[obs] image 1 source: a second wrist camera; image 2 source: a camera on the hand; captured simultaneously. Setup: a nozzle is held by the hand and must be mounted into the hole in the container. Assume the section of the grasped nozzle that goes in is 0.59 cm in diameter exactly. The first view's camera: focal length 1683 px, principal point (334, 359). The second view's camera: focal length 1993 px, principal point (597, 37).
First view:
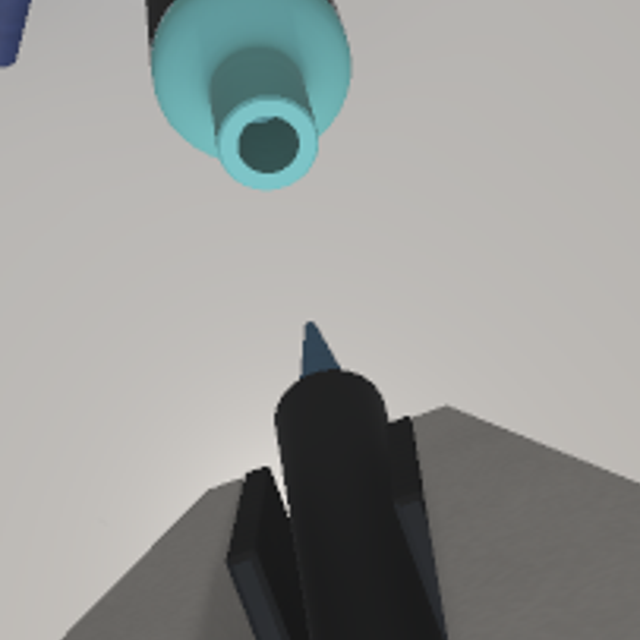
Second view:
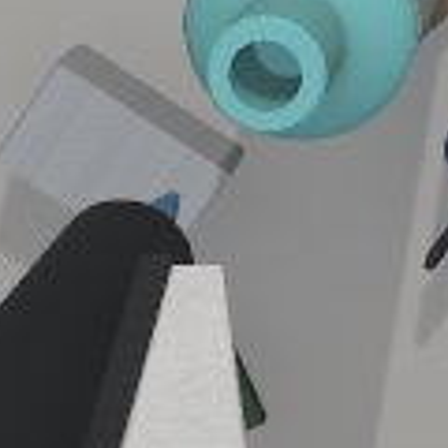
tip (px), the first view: (310, 326)
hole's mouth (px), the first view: (268, 145)
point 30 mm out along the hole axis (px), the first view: (293, 260)
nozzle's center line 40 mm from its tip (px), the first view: (365, 577)
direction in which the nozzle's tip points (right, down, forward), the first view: [-0.12, -0.51, 0.85]
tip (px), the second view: (173, 198)
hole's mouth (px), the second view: (265, 75)
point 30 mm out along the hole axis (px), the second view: (209, 153)
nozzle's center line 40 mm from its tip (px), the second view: (36, 390)
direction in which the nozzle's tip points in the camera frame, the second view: [0.00, -0.22, 0.98]
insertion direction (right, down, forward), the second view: [0.00, -0.21, 0.98]
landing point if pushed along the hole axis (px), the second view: (263, 74)
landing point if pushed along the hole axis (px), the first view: (270, 145)
